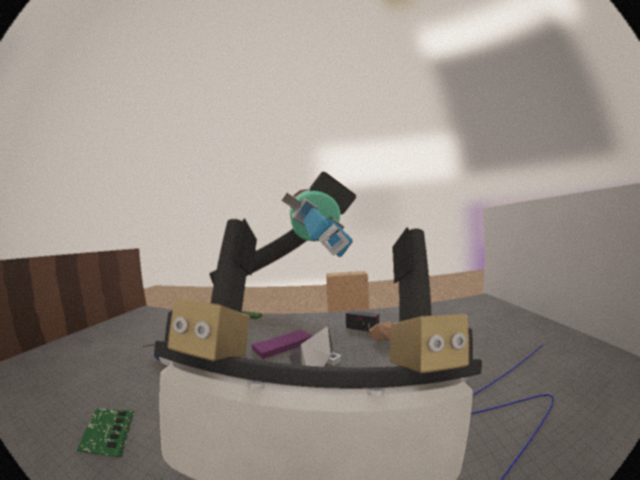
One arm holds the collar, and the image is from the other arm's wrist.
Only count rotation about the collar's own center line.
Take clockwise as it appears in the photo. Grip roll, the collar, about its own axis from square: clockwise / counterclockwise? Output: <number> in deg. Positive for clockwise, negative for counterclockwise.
13

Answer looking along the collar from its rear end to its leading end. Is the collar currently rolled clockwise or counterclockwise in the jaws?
Counterclockwise

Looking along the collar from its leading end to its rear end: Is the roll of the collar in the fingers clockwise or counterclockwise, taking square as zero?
Clockwise
